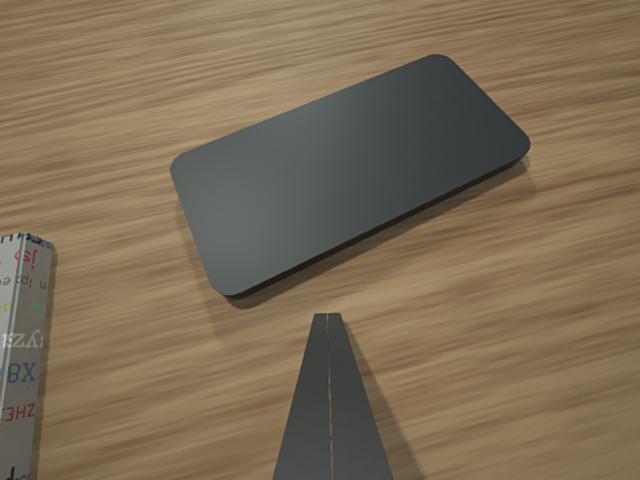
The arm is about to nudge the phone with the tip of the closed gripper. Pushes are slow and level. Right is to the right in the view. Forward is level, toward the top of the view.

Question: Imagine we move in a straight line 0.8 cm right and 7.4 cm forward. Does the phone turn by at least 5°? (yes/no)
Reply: yes
